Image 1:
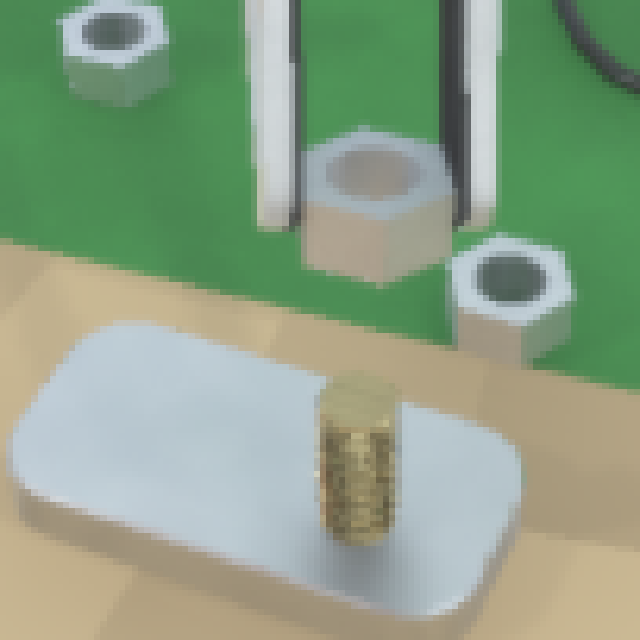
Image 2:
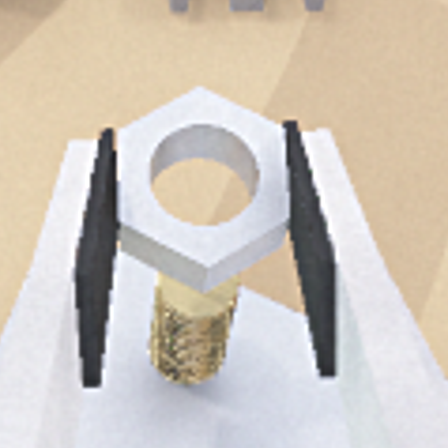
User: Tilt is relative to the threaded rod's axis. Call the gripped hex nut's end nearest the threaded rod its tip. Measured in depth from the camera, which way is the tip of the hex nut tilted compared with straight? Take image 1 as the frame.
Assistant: Toward the camera
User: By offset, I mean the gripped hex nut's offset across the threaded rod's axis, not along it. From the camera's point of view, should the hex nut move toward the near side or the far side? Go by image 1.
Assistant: Toward the near side.
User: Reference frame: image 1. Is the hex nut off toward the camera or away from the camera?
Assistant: away from the camera
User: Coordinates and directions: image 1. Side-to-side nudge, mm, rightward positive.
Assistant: -1.6 mm
